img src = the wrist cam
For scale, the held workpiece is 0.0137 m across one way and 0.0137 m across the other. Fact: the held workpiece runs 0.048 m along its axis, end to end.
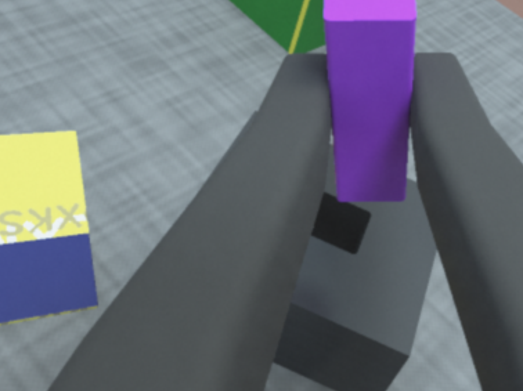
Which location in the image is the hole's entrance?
[337, 221]
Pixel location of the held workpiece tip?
[371, 173]
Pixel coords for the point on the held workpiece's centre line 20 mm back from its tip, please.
[370, 109]
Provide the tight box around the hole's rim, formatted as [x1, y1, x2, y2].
[300, 189, 372, 256]
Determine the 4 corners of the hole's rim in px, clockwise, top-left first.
[320, 189], [372, 213], [356, 256], [300, 230]
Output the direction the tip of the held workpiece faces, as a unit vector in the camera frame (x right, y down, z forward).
[0.00, 0.69, 0.72]
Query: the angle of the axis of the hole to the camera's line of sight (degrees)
41
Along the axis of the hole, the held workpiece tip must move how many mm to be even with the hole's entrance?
25.8 mm
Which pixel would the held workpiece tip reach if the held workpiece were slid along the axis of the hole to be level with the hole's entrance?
[336, 247]
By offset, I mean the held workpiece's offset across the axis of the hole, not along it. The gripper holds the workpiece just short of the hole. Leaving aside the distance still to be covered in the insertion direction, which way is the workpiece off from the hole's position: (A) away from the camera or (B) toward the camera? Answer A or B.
B
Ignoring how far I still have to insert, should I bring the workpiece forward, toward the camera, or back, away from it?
I should bring it back.
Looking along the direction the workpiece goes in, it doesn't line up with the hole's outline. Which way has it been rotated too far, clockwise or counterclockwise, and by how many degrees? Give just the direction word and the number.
counterclockwise 18
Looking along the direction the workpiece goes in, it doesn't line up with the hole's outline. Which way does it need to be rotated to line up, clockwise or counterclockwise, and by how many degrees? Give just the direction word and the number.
clockwise 18
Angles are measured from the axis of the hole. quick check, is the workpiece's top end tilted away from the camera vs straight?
no
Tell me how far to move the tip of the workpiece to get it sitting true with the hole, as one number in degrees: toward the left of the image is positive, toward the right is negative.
15°
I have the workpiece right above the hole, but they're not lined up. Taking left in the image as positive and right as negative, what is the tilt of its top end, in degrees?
15°
